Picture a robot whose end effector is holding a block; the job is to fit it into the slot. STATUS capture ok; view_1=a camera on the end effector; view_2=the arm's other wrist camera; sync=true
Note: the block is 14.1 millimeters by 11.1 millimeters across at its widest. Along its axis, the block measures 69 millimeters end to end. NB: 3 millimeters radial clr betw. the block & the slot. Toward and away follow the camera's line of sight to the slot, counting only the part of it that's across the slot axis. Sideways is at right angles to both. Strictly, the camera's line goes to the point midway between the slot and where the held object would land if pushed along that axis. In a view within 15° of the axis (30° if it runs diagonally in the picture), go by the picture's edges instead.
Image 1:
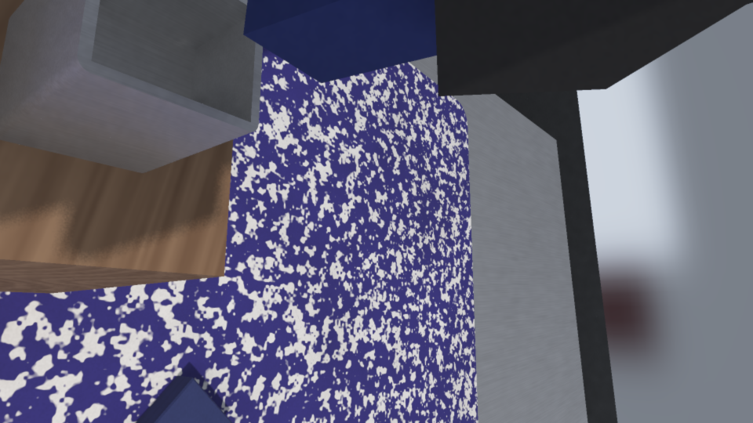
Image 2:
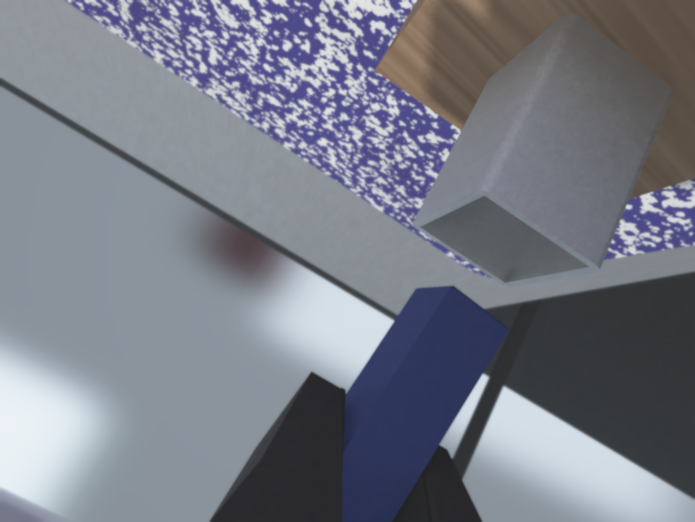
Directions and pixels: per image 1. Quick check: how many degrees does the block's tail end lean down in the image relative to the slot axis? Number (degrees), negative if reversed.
7
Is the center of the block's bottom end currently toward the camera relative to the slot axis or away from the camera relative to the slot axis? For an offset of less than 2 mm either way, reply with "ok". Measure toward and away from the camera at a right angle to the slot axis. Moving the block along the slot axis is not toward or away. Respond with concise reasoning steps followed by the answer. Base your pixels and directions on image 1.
Image 1: tip at [287, 22], slot at [187, 32]
Image 2: tip at [460, 305], slot at [496, 245]
Let g be the gap along the axis, d the offset away from image 1's camera, and s the offset downward in image 1
s ≈ 5.0 mm
In image 1 it looks 11.1 mm out along the axis: 0.66 g + 0.75 d - 0.04 s = 11.1
In image 2 it looks 10.8 mm out along the axis: 0.92 g + 0.36 d + 0.17 s = 10.8
Solving: g = 7.5 mm, d = 8.5 mm
So: Away
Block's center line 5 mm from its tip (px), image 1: [317, 12]
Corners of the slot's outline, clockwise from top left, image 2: [419, 227], [484, 195], [589, 266], [505, 282]
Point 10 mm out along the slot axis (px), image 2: [467, 305]
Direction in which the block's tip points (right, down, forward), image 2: [0.56, -0.80, 0.19]
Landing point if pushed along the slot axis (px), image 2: [480, 264]
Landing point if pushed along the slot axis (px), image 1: [250, 43]
